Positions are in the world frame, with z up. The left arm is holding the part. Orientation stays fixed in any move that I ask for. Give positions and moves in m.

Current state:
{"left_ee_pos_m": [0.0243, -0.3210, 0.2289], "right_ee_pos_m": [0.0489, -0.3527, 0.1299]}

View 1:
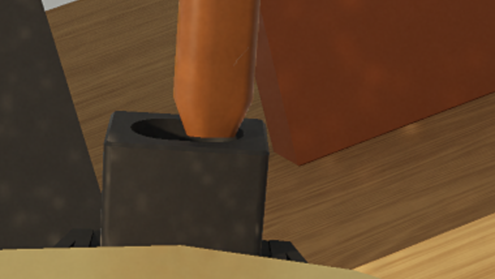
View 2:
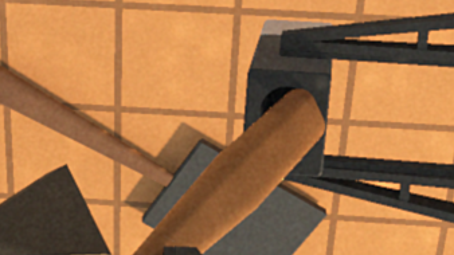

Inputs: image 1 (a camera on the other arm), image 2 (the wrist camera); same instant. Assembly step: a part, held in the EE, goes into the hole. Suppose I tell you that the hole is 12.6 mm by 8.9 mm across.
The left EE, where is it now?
[0.0243, -0.3210, 0.2289]
